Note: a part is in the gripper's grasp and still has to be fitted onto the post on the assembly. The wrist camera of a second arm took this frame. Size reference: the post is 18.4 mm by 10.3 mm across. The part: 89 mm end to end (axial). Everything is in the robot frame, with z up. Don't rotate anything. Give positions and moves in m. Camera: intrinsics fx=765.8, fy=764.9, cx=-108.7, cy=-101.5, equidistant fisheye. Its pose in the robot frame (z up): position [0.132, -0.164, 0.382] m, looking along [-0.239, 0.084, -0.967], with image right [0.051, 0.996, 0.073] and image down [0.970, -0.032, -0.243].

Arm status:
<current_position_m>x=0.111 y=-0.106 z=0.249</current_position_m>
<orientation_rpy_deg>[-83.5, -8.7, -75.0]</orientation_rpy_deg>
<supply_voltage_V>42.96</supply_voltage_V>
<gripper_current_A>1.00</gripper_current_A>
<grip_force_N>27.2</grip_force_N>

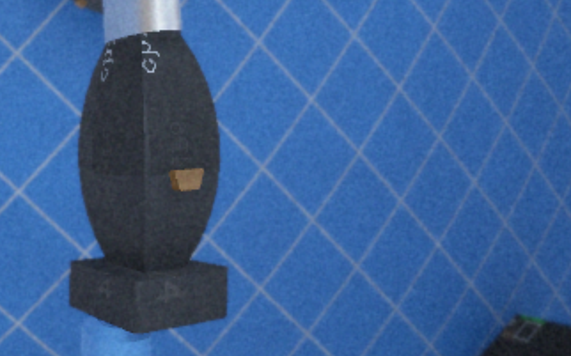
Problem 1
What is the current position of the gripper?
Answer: x=0.111 y=-0.106 z=0.249
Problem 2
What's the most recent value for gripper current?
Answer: 1.00 A
